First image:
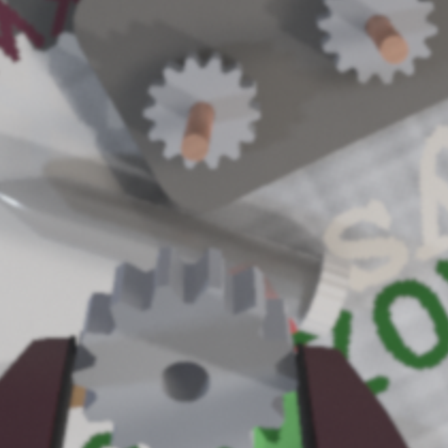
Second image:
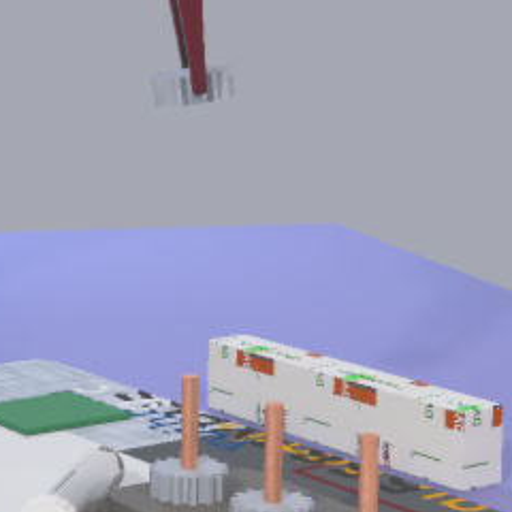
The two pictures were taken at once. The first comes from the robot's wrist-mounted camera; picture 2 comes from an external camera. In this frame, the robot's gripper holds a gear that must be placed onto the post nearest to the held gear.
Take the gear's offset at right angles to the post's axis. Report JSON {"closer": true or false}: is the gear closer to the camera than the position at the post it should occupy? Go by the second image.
{"closer": true}
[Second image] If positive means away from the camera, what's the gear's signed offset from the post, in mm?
-4 mm
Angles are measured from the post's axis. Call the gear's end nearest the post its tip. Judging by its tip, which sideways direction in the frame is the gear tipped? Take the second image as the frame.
Right
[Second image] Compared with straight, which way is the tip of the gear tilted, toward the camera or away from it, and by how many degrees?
Away from the camera, 3.2°
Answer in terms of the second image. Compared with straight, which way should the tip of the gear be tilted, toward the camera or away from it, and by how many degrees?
Toward the camera, 3.2°
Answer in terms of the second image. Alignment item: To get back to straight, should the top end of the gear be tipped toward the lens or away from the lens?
The top end should be tipped 3.2° away from the lens.
